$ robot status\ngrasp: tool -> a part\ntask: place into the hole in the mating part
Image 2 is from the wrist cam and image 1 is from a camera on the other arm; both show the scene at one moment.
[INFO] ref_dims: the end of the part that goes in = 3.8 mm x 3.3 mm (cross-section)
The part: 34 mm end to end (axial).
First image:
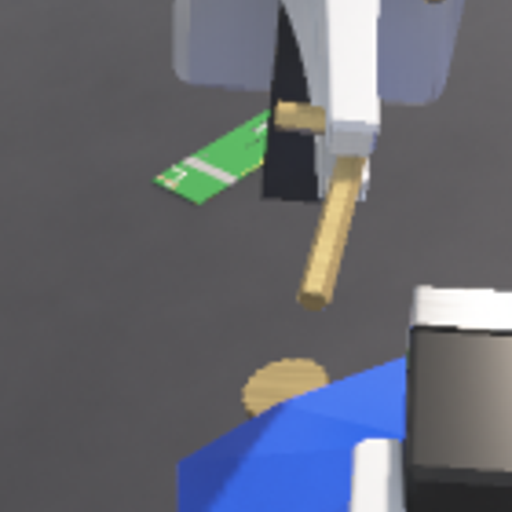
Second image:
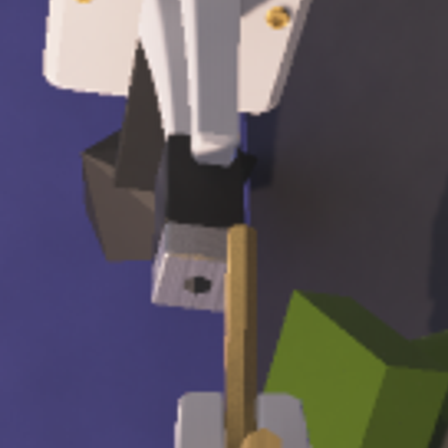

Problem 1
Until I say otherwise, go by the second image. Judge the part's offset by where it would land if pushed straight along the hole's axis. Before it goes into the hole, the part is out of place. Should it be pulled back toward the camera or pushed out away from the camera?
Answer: Pushed out

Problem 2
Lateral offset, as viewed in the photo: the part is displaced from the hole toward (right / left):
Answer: Right

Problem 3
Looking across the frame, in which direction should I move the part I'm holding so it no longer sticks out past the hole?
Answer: To the left.

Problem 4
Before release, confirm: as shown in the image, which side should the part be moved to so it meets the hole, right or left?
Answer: Left

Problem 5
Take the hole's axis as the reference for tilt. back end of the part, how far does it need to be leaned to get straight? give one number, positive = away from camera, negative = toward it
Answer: -6°

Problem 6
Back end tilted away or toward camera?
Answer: away

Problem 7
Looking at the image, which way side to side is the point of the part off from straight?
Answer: Right

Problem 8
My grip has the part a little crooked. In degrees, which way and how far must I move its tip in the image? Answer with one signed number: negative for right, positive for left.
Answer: 2°
